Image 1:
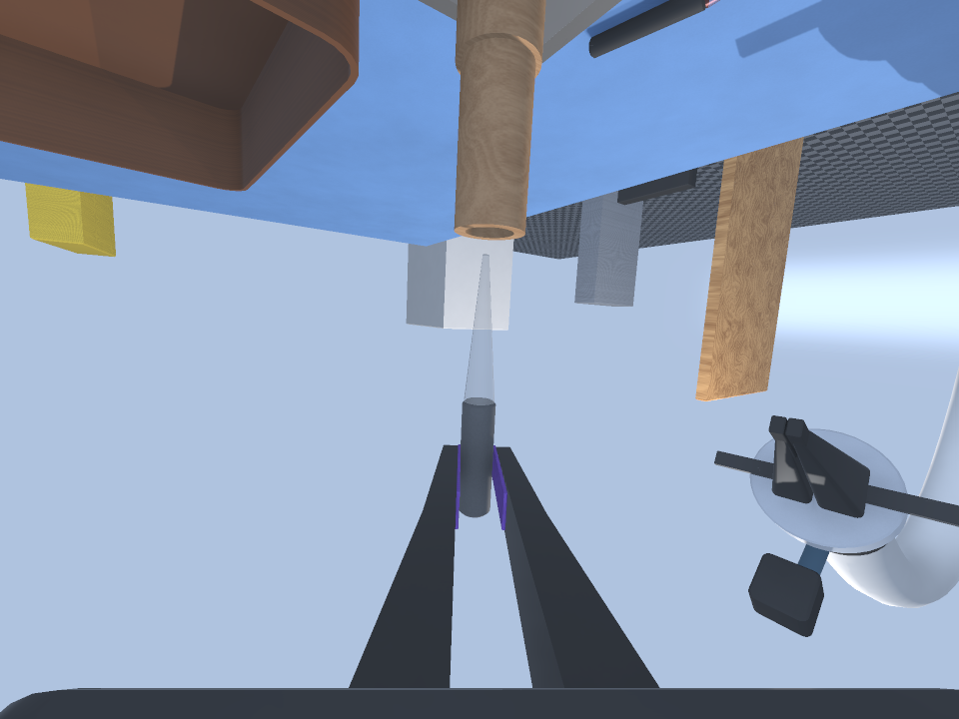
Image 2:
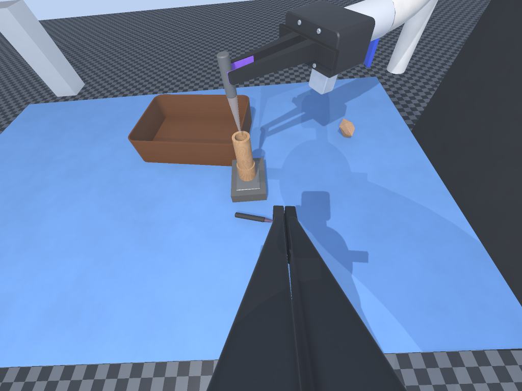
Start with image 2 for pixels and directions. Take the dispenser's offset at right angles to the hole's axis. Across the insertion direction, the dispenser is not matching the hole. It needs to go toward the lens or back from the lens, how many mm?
Toward the lens, 1.0 mm.

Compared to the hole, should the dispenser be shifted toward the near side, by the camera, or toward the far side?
Toward the near side, 1.0 mm.

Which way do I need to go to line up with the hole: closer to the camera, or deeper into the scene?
Closer to the camera.

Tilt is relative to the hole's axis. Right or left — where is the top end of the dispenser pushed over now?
It is pushed over to the left.
